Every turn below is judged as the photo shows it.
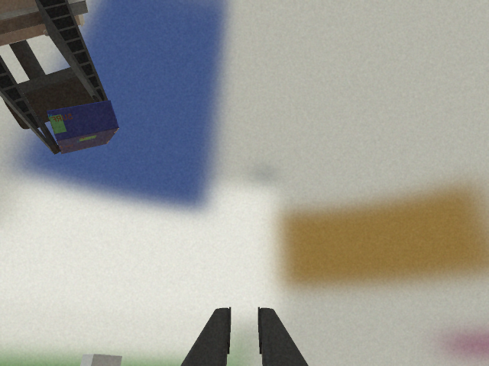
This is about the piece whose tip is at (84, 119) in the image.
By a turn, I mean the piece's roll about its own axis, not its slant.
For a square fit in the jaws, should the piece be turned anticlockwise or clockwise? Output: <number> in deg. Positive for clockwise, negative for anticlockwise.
-11
